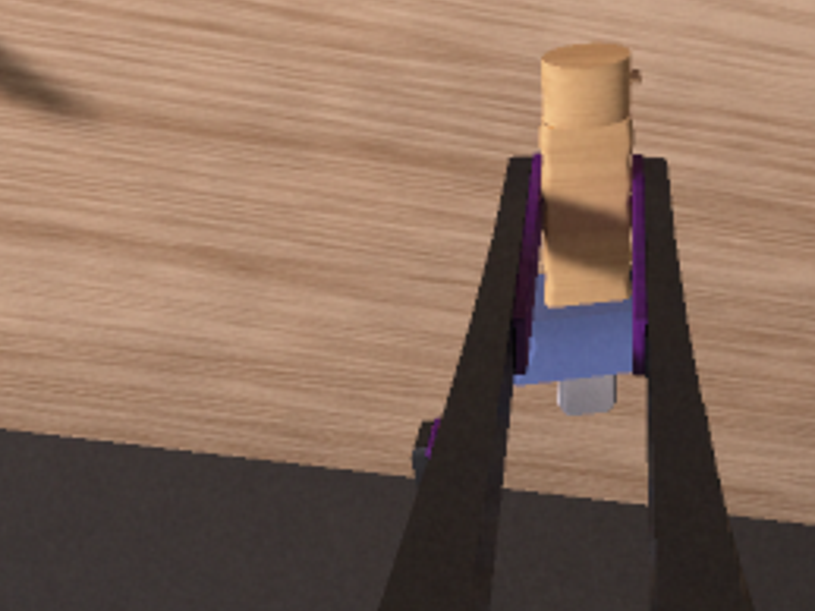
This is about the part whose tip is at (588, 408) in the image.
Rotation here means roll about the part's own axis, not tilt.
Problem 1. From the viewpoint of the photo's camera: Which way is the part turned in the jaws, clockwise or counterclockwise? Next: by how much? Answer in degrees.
counterclockwise, 9°
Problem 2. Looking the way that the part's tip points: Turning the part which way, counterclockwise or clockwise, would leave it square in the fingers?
clockwise
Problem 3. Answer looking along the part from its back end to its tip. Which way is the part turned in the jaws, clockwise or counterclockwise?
counterclockwise
